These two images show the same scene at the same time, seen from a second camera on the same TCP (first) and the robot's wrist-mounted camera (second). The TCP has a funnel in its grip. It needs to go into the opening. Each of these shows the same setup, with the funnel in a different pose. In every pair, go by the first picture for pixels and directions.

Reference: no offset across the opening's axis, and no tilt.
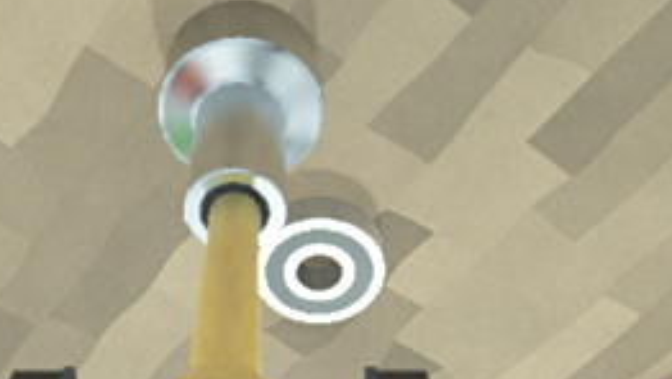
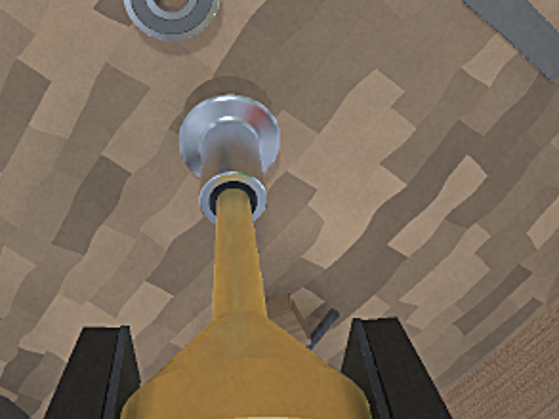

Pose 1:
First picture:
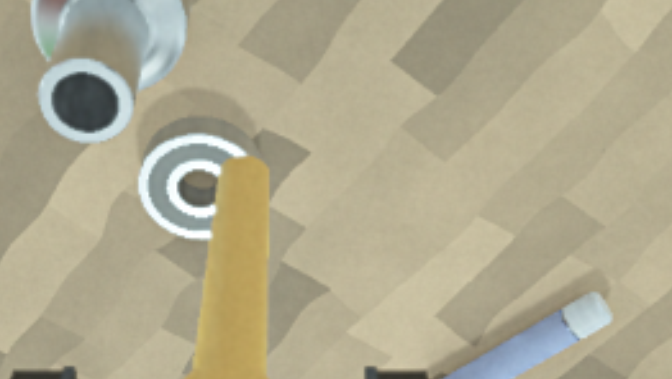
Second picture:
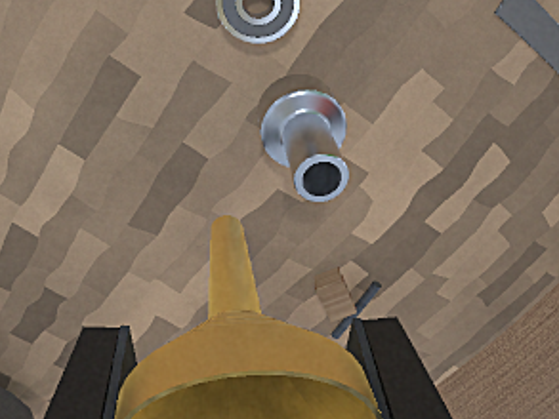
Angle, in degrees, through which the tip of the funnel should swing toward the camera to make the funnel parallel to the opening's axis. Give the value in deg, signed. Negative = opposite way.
-11

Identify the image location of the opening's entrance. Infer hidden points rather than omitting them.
[85, 102]

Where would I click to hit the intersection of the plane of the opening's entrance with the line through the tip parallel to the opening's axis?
[248, 104]

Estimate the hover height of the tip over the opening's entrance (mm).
27 mm

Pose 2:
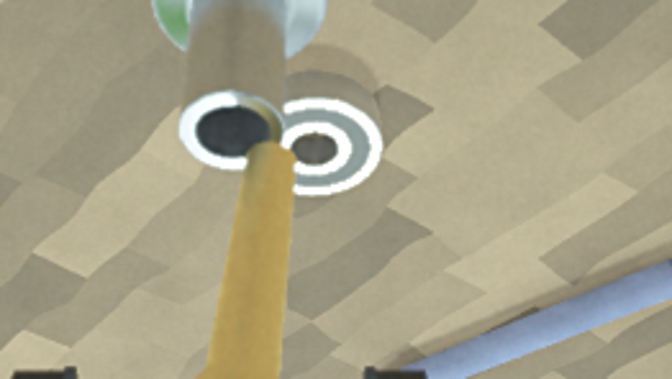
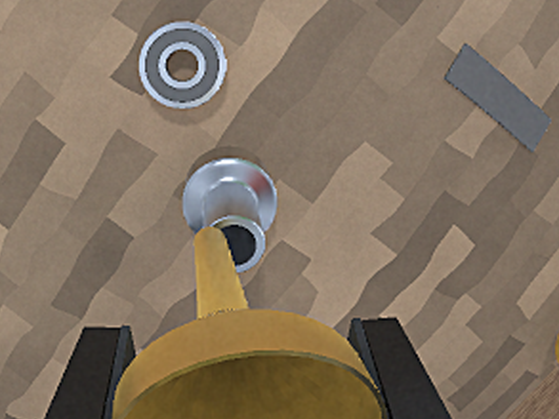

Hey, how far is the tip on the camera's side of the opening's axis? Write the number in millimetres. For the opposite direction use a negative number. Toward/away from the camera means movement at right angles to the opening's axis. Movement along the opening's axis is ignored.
-3

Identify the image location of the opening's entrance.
[232, 132]

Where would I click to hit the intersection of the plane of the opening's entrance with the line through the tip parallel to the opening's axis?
[271, 146]

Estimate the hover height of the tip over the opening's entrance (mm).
4 mm

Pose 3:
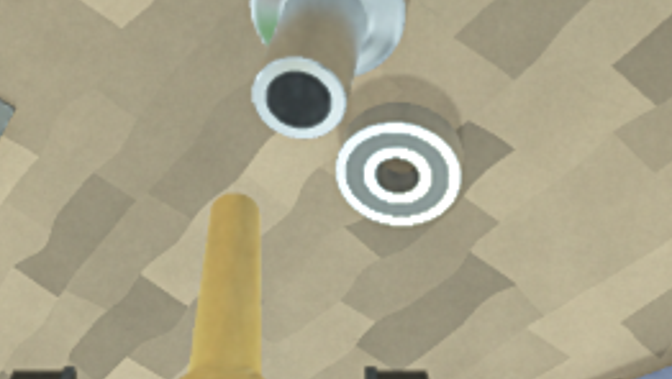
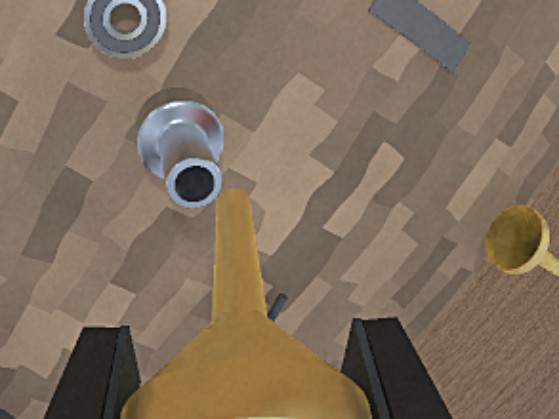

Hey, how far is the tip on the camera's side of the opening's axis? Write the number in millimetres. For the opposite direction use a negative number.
-9

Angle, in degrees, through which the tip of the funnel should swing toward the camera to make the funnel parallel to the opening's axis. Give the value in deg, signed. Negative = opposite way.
7

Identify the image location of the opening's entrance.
[298, 100]

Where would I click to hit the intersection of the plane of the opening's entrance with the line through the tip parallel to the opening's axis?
[264, 129]

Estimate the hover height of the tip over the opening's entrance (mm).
28 mm
